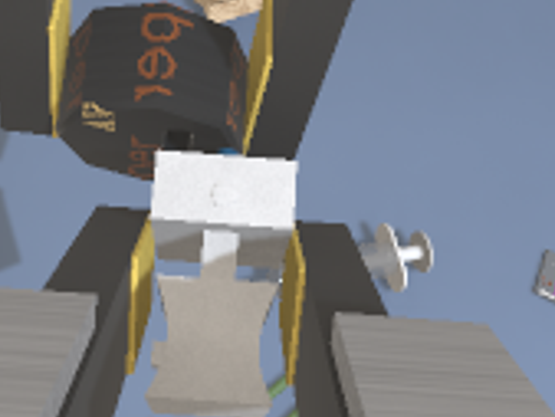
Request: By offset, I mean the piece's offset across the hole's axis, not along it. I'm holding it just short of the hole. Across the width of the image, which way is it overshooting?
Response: To the right.
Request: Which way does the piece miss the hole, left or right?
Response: right
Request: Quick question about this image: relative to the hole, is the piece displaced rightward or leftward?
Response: It's displaced rightward.
